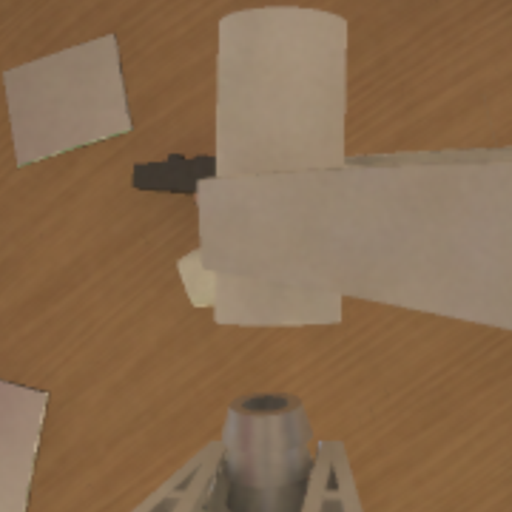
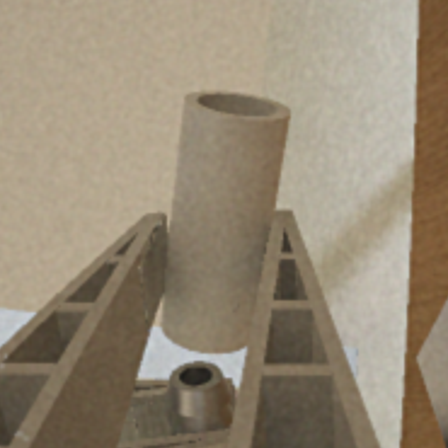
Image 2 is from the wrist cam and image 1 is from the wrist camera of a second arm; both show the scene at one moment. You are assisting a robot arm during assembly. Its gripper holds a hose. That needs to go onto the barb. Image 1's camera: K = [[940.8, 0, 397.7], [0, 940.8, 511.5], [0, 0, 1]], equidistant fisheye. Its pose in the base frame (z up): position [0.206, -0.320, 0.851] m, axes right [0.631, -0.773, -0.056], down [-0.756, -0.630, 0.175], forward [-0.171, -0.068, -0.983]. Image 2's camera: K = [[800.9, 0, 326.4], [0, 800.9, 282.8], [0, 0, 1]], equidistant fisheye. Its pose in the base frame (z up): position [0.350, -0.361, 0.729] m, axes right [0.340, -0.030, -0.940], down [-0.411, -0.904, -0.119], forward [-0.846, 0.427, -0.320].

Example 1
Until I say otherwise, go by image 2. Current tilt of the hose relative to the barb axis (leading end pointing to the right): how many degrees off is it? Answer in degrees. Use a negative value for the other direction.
-11
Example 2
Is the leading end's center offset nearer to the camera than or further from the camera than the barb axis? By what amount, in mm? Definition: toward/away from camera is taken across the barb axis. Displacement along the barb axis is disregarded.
Nearer, 2 mm
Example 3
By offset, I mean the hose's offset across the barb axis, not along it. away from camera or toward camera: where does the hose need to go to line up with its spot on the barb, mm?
away from camera, 2 mm
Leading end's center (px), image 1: [278, 321]
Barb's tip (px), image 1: [265, 403]
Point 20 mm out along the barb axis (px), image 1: [260, 285]
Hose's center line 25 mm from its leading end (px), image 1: [279, 170]
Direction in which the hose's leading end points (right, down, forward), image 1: [-0.02, 0.97, 0.25]
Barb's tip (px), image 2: [195, 375]
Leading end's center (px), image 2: [207, 329]
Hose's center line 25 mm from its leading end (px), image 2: [221, 223]
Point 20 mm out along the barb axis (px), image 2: [186, 299]
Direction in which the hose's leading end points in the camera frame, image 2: [-0.17, 0.89, 0.43]
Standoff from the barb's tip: 13 mm
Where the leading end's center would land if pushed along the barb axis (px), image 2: [213, 378]
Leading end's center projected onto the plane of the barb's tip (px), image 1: [281, 396]
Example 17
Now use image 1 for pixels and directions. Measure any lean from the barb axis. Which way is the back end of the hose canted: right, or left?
It's canted right.
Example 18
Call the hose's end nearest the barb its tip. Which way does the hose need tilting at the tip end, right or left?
Right
